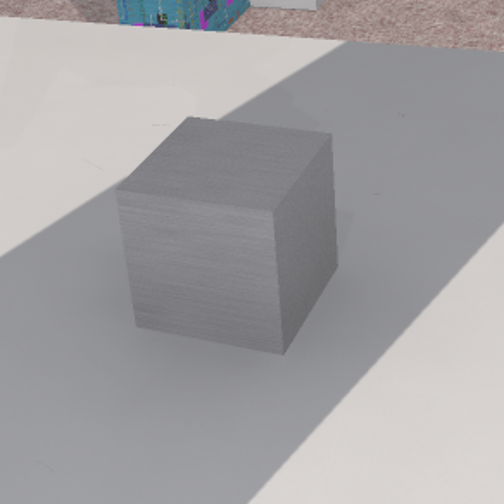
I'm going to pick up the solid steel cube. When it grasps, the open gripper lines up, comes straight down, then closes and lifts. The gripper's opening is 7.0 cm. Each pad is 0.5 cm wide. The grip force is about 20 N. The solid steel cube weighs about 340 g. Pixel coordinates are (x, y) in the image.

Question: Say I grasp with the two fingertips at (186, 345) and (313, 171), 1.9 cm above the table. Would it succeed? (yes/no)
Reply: yes
